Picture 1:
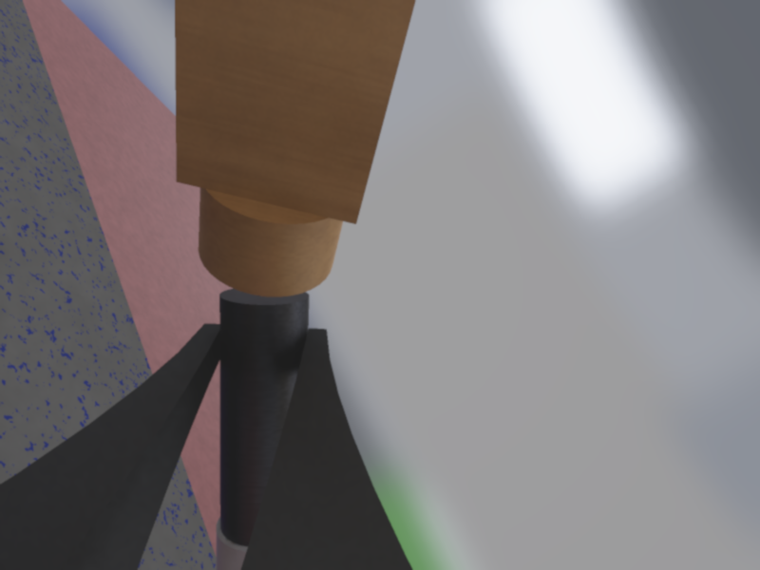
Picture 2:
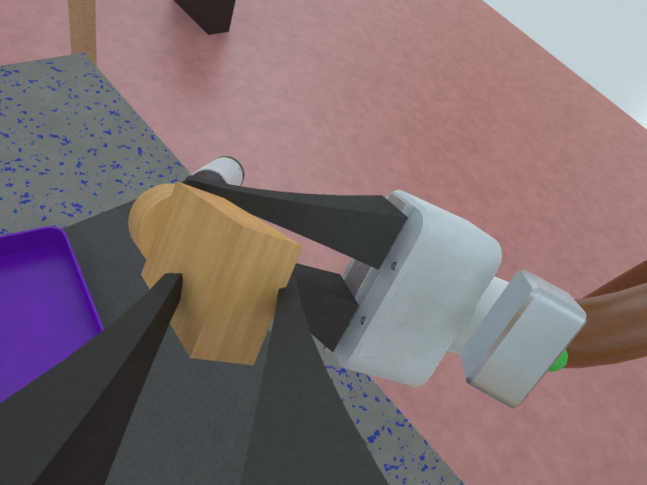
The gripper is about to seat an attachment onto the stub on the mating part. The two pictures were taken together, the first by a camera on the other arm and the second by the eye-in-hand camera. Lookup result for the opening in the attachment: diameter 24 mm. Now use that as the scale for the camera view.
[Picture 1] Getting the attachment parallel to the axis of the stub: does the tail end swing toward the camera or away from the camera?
away
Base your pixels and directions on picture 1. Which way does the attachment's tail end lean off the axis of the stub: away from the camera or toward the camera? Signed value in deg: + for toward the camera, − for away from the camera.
+31.1
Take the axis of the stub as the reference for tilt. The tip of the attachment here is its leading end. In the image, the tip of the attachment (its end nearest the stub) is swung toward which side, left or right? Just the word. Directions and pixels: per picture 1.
left
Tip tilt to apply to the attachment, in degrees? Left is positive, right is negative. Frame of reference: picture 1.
-5.2°
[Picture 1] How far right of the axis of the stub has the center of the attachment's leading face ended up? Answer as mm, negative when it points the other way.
0
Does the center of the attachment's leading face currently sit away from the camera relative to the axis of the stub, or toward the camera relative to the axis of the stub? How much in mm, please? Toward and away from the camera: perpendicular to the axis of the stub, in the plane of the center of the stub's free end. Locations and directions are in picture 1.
1 mm toward
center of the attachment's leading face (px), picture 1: [267, 252]
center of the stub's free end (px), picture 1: [265, 294]
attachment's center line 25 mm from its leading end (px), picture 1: [279, 164]
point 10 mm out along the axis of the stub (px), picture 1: [265, 255]
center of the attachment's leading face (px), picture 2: [169, 221]
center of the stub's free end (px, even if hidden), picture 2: [175, 215]
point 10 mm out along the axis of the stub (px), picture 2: [168, 221]
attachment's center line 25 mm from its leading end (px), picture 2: [186, 238]
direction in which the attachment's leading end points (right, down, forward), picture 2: [-0.53, -0.30, 0.80]
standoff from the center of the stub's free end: 11 mm
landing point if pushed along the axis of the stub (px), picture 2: [176, 215]
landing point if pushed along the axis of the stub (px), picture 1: [267, 295]
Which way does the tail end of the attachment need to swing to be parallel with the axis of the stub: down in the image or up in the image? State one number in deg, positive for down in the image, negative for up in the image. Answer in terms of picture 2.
-2.9
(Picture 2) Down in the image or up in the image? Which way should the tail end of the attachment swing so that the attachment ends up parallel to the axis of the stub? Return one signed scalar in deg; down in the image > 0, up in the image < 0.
-2.9
